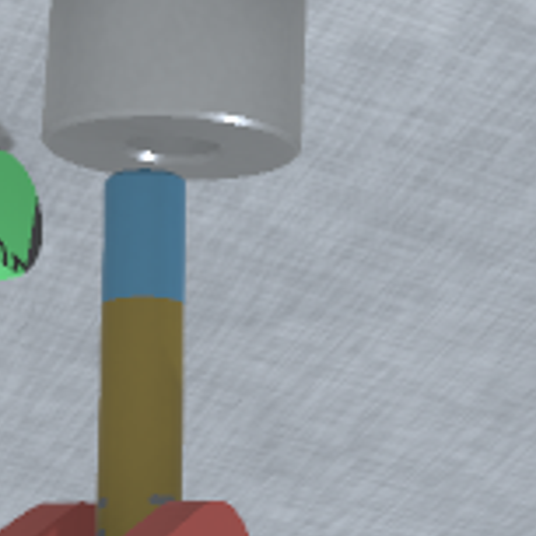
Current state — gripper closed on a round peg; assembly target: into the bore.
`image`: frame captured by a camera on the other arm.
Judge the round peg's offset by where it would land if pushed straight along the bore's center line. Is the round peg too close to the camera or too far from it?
Too close

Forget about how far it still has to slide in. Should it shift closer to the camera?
No

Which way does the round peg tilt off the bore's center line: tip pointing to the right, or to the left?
Left

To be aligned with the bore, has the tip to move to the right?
Yes

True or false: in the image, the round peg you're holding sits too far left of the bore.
True
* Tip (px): [145, 178]
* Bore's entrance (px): [172, 149]
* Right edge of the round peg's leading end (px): [186, 178]
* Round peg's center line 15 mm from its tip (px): [141, 391]
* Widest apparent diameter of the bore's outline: 95 px
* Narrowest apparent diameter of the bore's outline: 24 px
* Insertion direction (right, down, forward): [0.00, -0.96, 0.30]
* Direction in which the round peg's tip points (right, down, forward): [-0.04, -0.95, 0.31]
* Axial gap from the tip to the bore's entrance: 3.0 mm
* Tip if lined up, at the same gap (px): [169, 190]
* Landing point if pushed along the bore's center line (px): [147, 136]
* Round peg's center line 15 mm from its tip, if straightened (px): [133, 392]
